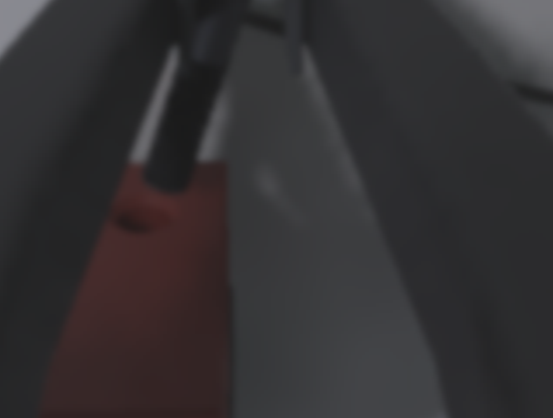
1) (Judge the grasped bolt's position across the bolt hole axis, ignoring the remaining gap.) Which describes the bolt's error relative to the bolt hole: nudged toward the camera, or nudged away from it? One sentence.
It's nudged toward the camera.
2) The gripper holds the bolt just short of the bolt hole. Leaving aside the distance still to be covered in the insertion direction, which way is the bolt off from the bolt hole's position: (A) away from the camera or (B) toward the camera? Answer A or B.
B
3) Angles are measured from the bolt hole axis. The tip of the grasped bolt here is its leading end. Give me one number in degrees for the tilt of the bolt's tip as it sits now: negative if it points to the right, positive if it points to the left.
+17.9°
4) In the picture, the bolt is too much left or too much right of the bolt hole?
Too much right
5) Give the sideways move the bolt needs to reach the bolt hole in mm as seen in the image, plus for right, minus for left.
-3.3 mm
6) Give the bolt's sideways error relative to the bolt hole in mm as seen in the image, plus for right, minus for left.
+3.3 mm
